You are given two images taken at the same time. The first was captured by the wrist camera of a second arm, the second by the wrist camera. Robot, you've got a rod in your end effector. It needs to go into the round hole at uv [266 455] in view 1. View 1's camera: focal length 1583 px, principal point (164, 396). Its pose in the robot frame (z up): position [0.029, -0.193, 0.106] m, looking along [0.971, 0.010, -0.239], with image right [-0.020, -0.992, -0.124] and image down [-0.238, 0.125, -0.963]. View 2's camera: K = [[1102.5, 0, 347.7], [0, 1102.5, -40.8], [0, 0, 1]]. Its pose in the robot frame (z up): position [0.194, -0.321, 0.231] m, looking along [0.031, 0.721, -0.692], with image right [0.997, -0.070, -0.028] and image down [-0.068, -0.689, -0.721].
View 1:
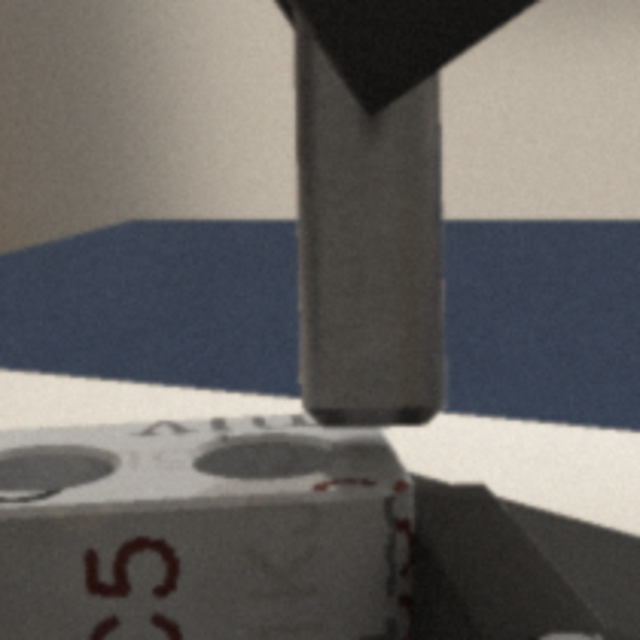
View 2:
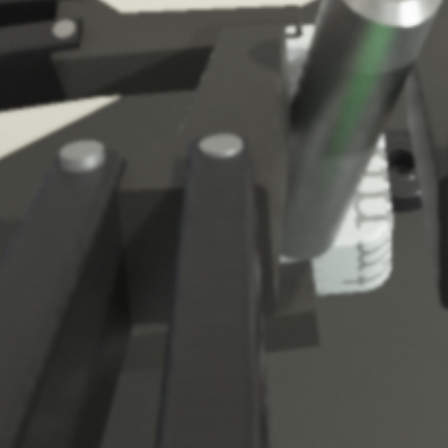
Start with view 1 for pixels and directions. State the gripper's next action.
Tilt the rod's back end 13° to the near side, pivoting on its tip. Move the rod 11.2 mm left and 1.0 mm to the near side. Then slide it straight in.
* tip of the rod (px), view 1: (373, 425)
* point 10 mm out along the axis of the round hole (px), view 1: (262, 361)
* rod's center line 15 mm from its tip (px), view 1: (371, 280)
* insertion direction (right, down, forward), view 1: [0.05, 0.97, 0.24]
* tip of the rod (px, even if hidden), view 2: (296, 226)
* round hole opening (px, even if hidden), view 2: (296, 178)
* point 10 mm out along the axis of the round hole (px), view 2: (292, 149)
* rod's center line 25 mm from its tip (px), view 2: (323, 154)
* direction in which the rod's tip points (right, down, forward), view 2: [-0.21, 0.64, 0.74]
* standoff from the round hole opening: 2.6 mm
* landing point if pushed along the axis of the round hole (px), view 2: (297, 233)
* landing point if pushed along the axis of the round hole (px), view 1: (374, 450)
